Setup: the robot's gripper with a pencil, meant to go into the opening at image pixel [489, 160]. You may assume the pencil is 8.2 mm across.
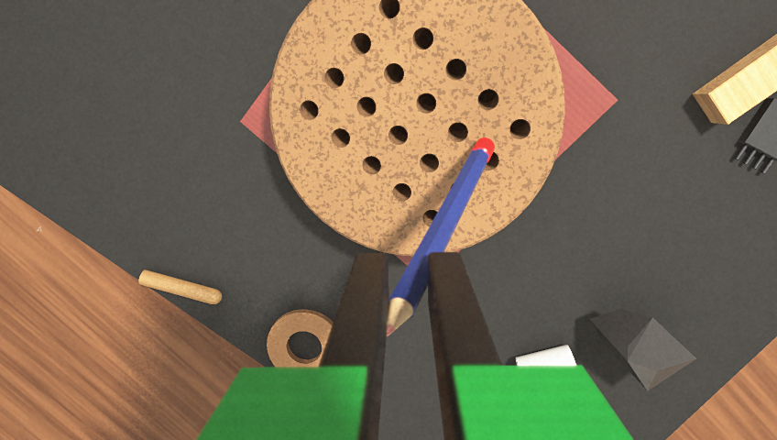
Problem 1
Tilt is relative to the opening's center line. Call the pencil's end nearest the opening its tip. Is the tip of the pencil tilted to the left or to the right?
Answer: The tip is tilted to the right.

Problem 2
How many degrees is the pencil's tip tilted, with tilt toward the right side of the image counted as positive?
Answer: 13°

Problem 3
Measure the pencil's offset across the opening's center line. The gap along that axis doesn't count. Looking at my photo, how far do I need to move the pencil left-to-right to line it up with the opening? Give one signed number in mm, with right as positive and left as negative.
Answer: +2.0 mm

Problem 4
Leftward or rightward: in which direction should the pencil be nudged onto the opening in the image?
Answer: Rightward

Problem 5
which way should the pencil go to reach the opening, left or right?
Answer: right

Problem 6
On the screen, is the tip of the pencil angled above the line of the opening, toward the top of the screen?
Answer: Yes

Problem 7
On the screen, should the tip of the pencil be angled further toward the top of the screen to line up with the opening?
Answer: No

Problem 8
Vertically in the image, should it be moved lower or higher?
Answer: Lower

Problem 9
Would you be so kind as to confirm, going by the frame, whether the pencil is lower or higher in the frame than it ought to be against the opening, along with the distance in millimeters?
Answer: Higher, 7.1 mm
